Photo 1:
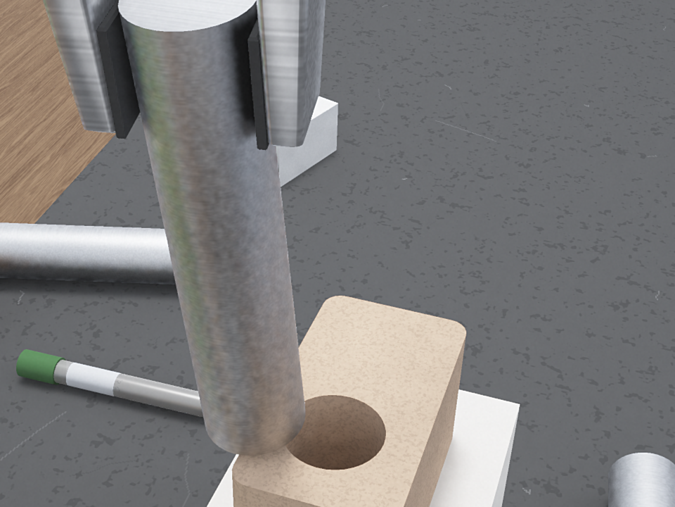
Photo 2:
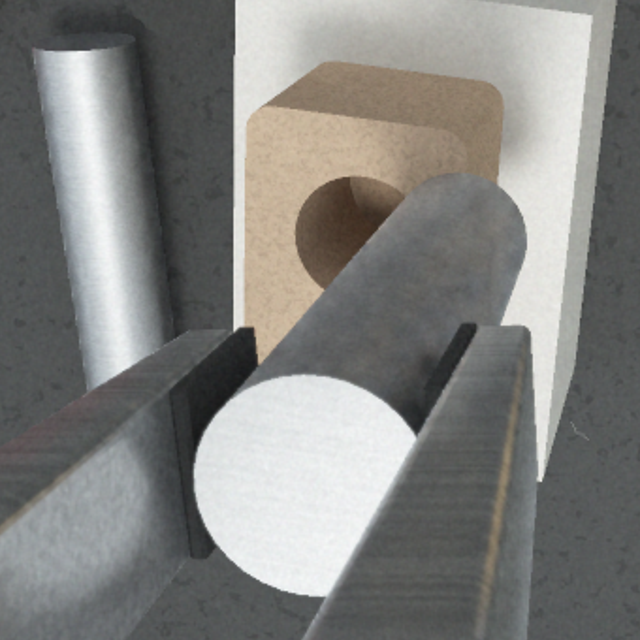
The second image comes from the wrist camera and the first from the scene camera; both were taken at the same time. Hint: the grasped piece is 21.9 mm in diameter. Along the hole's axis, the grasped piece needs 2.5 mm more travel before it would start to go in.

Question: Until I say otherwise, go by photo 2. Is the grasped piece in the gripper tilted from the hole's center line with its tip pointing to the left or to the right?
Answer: left
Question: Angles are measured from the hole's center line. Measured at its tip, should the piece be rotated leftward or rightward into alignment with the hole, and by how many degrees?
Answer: Rightward, 3.7°
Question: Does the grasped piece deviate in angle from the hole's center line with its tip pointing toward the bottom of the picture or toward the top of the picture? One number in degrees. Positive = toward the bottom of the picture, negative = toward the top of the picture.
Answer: 6.0
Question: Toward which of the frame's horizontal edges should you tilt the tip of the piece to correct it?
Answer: Toward the top edge
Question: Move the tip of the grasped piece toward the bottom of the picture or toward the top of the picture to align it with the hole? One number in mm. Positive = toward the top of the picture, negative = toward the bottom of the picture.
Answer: -2.0
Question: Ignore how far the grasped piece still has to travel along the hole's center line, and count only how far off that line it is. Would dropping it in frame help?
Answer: Yes
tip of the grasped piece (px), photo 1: [255, 415]
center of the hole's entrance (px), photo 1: [333, 431]
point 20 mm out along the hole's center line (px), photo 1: [336, 361]
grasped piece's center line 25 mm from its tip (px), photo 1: [242, 333]
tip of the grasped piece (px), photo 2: [459, 239]
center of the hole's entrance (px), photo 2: [361, 241]
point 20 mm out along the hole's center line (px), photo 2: [327, 285]
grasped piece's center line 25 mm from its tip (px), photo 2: [436, 279]
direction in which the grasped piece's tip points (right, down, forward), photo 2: [0.04, -0.27, 0.96]
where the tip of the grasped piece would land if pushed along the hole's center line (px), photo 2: [463, 234]
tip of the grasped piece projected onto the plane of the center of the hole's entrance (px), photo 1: [255, 424]
